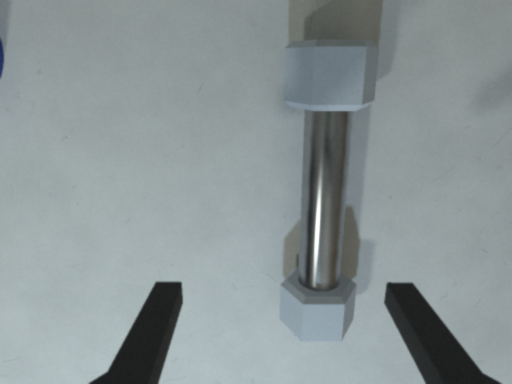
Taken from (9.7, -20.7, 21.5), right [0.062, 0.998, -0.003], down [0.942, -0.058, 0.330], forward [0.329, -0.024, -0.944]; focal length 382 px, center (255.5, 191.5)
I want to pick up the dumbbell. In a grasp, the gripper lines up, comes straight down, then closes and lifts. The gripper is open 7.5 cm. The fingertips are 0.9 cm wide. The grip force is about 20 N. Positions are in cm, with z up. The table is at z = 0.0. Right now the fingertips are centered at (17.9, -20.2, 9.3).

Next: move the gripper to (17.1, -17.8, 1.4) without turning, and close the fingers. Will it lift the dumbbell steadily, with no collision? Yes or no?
Yes

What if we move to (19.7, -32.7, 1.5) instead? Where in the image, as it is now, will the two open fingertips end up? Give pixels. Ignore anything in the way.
(0, 251) and (127, 251)

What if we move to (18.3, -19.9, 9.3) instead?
(191, 300) and (392, 301)

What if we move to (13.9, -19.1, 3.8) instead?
(216, 151) and (375, 151)

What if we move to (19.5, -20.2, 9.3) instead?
(187, 327) and (383, 327)

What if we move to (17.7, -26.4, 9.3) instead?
(17, 297) and (218, 297)
